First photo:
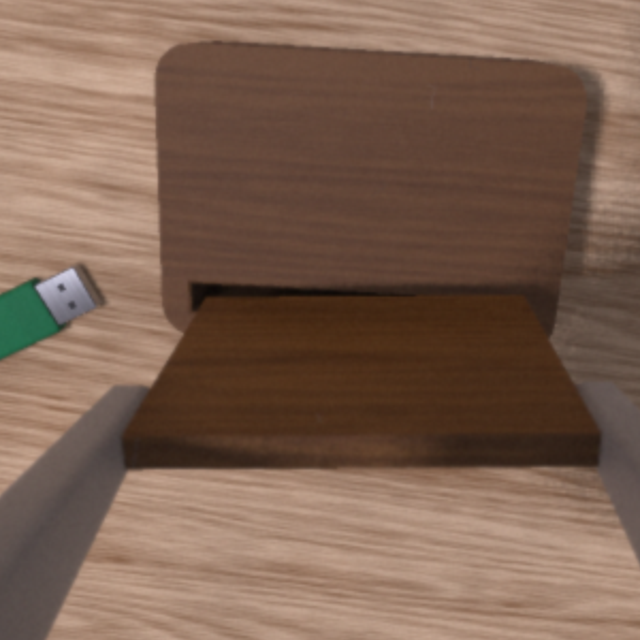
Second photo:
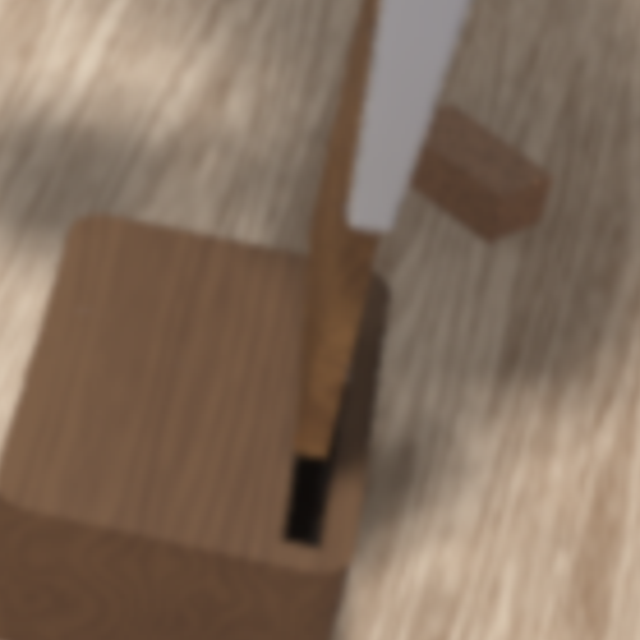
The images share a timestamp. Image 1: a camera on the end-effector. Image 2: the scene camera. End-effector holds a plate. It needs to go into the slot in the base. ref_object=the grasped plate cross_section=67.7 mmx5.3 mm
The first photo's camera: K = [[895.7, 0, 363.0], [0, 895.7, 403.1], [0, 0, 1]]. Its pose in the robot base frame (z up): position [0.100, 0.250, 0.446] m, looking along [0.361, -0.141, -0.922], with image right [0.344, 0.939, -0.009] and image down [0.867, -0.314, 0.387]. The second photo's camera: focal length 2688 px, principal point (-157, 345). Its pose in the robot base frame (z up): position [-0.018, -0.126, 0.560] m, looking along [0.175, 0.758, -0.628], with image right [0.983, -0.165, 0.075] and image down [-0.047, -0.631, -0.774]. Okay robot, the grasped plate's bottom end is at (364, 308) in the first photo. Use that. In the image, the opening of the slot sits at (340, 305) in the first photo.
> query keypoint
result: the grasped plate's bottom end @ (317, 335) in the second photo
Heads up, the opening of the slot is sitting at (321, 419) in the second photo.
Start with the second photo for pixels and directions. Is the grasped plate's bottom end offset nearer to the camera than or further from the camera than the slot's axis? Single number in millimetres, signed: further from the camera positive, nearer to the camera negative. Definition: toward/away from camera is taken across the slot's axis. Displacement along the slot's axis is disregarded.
5

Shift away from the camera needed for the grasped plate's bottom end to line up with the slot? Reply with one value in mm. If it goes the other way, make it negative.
-5

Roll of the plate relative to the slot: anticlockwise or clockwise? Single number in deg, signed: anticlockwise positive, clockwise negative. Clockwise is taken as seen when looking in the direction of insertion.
3.7
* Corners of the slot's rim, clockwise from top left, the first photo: (190, 283), (491, 299), (488, 328), (191, 311)
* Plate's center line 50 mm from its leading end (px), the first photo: (362, 396)
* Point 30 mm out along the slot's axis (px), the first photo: (336, 348)
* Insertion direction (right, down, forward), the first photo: [0.01, -0.39, 0.92]
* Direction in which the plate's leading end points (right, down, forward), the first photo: [0.01, -0.39, 0.92]
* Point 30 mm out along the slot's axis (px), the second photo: (353, 290)
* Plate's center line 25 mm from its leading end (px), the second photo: (343, 225)
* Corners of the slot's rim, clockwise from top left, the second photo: (322, 304), (357, 311), (321, 547), (282, 539)
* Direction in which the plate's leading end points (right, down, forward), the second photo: [-0.07, 0.77, 0.63]
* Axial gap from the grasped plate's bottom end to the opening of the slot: 14 mm
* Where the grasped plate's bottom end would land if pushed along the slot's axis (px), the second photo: (302, 396)
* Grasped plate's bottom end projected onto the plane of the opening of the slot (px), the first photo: (365, 289)

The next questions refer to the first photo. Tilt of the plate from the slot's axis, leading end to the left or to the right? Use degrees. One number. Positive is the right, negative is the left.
0.0

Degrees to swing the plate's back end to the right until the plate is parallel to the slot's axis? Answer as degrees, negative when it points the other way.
0.0
